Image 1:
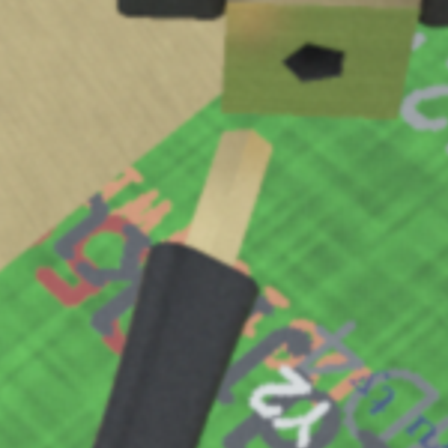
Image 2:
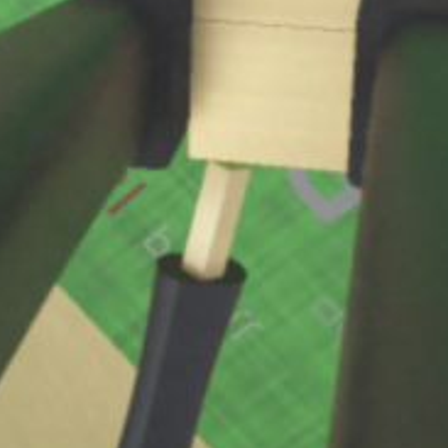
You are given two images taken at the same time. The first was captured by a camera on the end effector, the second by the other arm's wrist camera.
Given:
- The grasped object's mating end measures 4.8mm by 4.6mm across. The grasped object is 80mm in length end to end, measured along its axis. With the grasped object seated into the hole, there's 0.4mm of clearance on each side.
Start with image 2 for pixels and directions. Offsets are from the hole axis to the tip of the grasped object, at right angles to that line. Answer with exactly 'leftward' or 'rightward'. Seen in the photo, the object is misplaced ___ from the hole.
leftward
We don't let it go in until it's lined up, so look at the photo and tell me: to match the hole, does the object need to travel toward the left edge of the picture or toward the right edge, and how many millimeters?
Toward the right edge, 5.1 mm
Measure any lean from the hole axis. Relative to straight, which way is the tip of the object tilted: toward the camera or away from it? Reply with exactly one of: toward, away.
toward
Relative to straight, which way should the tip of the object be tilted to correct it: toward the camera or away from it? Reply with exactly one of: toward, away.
away
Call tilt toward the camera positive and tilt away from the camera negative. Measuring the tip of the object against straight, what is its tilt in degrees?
+2°
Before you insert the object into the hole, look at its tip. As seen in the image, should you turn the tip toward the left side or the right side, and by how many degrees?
The left side, 11 degrees
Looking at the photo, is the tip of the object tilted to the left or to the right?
To the right.
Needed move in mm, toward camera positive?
4.9 mm
